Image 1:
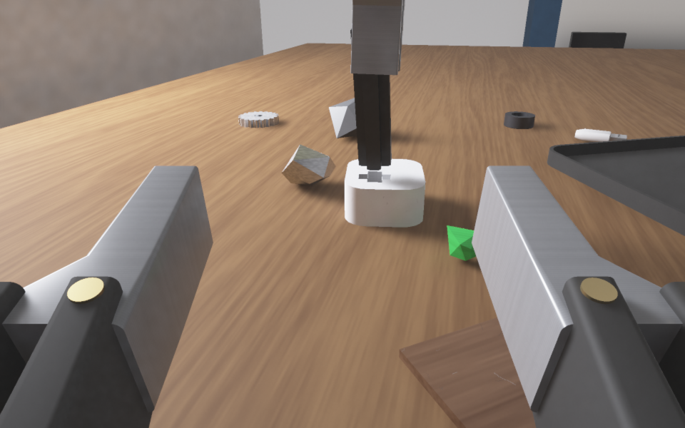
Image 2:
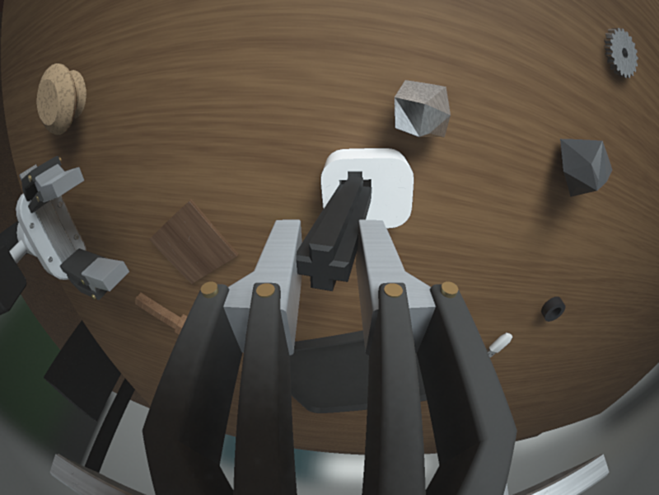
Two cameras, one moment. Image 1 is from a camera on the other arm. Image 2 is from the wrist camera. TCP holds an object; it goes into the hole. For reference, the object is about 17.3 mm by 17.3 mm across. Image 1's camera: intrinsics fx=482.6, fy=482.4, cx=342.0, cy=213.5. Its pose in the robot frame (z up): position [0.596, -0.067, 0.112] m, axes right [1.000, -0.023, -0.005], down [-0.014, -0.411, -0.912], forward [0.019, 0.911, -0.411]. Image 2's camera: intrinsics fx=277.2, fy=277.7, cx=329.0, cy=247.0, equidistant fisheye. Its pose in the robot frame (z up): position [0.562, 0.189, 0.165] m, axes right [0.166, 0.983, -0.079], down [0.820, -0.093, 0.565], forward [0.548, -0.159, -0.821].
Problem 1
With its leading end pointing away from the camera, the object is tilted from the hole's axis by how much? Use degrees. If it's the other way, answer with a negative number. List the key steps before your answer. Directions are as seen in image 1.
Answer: If it were straight, the object would be seen about 72° from end-on
It's seen about 63° from end-on
Its back end leans 72 - 63 = 9° towards the camera, so its leading end points away from the camera
=> 9
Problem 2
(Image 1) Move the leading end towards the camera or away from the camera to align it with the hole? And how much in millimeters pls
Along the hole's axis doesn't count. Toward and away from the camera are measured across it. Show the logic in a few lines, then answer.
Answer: Image 1: leading end at (375, 163), hole at (374, 176)
Image 2: leading end at (355, 191), hole at (355, 186)
Let g be the gap along the axis, d the offset away from image 1's camera, and s the offset to the right in image 1
s ≈ 0.2 mm
In image 1 it looks 6.9 mm out along the axis: 0.94 g + 0.34 d = 6.9
In image 2 it looks 0.1 mm across the axis (right is positive): 1.0 d + 0.02 s = 0.1
Solving: g = 7.3 mm, d = 0.1 mm
=> 0.1 mm towards
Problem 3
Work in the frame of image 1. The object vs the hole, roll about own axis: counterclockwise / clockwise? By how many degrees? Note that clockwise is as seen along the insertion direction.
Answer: 4 deg clockwise
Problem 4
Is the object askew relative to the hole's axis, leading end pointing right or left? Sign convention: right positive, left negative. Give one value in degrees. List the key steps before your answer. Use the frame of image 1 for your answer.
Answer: Leading end at (375, 163)
30 mm back along its center line: (373, 111)
If it were straight, that would be at (376, 108)
The difference has a component of 3.4 px left
At about 1.95 px/mm, that's 3.4 / 1.95 = 1.7 mm
Its back end leans asin(1.7 / 30) = 3° that way, so its leading end points right
=> 3
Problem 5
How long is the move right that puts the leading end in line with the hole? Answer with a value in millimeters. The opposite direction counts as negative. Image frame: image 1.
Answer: -0.2
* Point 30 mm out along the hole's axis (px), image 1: (376, 122)
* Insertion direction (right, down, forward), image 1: [0.01, 0.91, 0.41]
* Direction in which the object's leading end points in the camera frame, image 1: [0.07, 0.84, 0.54]
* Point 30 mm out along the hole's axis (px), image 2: (355, 210)
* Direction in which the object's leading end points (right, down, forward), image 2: [0.23, -0.51, 0.83]
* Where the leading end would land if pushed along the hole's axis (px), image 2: (355, 186)
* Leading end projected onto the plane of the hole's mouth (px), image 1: (375, 176)
